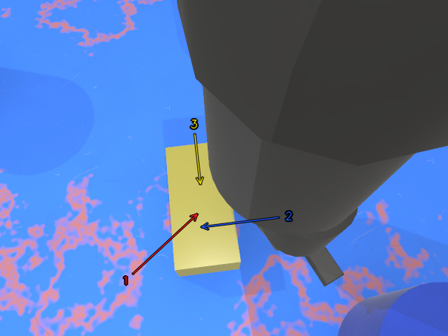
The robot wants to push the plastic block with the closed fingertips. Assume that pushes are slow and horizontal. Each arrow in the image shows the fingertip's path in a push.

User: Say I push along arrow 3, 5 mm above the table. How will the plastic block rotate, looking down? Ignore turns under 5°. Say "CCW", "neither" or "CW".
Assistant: neither
